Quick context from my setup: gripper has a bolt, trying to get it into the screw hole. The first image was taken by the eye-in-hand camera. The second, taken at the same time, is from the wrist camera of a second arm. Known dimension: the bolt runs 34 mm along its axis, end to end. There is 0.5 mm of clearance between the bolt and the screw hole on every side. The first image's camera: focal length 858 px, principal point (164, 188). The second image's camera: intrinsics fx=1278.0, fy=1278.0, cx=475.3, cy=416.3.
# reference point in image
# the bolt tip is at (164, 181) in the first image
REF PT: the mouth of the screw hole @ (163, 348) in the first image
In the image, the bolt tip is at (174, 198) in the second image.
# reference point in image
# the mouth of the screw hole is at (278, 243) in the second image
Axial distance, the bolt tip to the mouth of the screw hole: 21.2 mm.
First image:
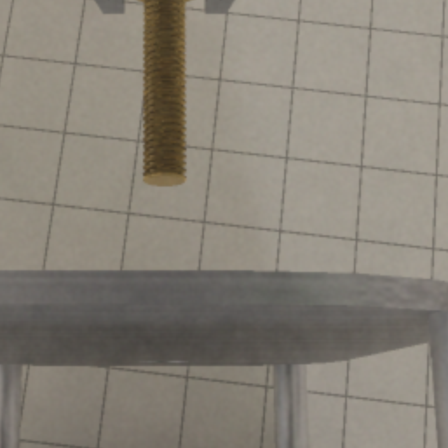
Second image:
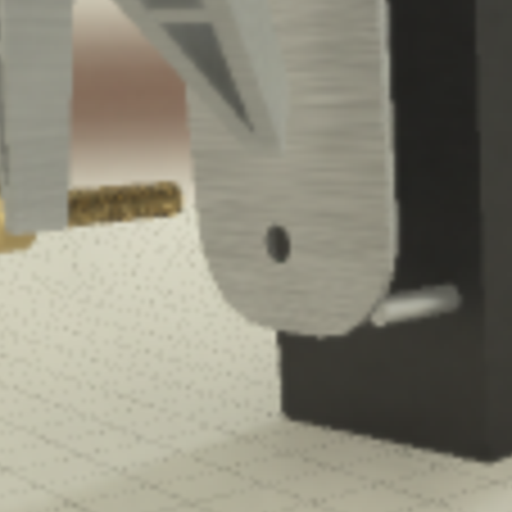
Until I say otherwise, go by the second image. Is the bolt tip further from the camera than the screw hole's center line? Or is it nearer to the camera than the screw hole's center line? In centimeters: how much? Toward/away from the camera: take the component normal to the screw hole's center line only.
0.10 cm nearer
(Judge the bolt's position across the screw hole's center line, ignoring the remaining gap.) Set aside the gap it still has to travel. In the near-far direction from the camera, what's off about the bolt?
It's too near the camera.
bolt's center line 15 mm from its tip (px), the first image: (164, 75)
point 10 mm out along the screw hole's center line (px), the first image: (163, 276)
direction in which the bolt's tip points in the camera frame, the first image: [0.00, 0.97, -0.24]
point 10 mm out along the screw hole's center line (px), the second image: (233, 249)
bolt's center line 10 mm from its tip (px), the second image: (122, 203)
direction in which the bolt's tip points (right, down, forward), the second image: [0.67, -0.20, 0.71]
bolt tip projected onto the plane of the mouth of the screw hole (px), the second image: (273, 189)
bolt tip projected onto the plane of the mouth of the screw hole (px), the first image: (164, 343)
